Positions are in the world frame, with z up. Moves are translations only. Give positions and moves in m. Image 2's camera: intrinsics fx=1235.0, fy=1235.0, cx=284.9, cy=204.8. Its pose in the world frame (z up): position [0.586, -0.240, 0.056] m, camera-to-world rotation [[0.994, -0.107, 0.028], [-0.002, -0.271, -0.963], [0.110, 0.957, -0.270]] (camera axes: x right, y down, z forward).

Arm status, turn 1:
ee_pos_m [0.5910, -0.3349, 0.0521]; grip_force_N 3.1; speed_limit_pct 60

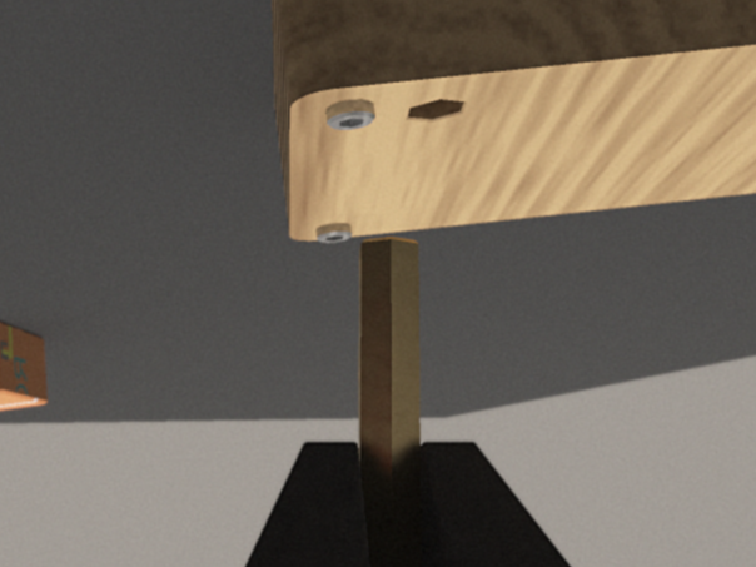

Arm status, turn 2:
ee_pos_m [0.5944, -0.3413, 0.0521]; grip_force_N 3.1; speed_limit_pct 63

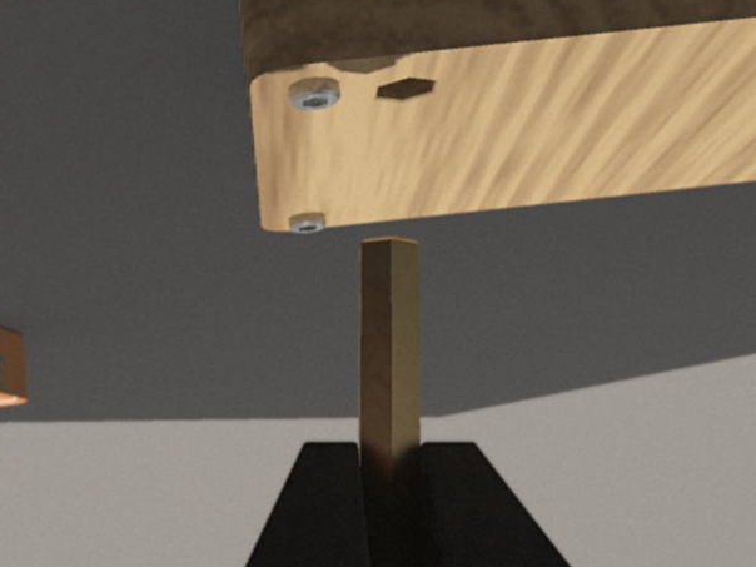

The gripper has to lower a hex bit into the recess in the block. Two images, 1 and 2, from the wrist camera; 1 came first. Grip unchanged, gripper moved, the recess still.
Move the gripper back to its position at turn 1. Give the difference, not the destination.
[-0.0034, 0.0064, 0.0000]
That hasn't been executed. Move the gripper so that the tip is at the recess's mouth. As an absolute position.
[0.5983, -0.3457, 0.0373]
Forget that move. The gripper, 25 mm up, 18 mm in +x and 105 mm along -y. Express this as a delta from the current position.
[0.0180, -0.1050, 0.0250]
